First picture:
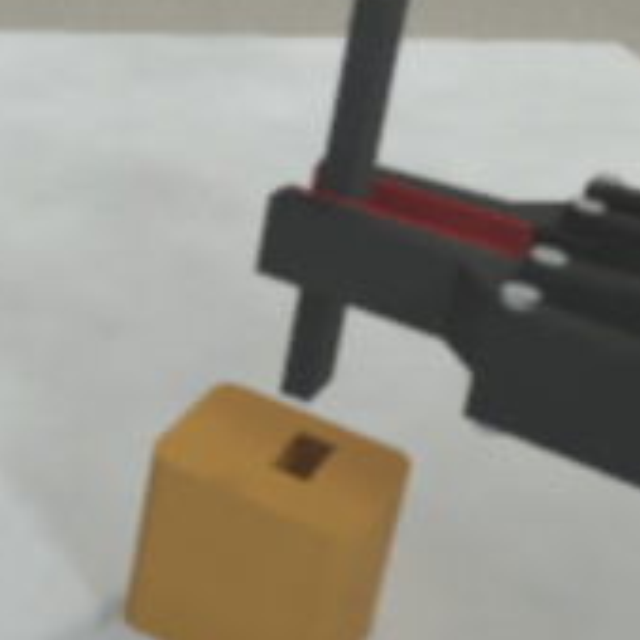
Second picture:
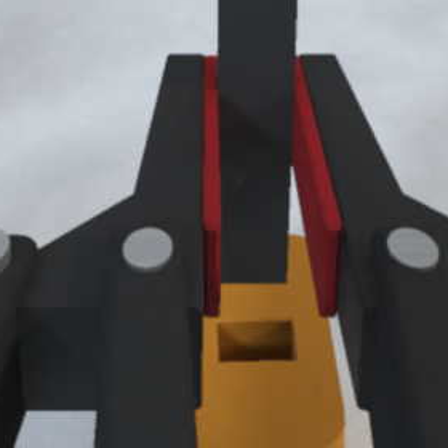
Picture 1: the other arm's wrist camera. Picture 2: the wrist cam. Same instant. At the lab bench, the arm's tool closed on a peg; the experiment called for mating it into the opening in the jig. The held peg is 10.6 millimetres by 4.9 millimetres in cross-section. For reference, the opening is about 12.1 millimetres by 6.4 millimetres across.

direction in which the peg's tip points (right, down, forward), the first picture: [-0.14, 0.94, 0.31]

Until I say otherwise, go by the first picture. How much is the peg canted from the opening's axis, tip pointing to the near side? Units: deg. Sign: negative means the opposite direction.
3

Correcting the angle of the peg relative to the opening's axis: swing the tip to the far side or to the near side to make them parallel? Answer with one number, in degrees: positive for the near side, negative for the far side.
-3
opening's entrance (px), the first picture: (302, 455)
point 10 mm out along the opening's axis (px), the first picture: (315, 400)
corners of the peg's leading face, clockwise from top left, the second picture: (216, 257), (283, 257), (287, 283), (216, 283)
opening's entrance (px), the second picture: (254, 339)
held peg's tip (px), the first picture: (306, 385)
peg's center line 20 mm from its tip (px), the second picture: (253, 159)
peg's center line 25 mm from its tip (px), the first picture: (335, 236)
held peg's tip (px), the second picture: (250, 270)
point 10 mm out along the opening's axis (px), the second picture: (252, 290)

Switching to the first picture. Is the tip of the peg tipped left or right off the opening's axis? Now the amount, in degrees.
1° right
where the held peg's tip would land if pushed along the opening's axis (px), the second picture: (253, 328)
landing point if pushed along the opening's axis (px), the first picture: (292, 451)
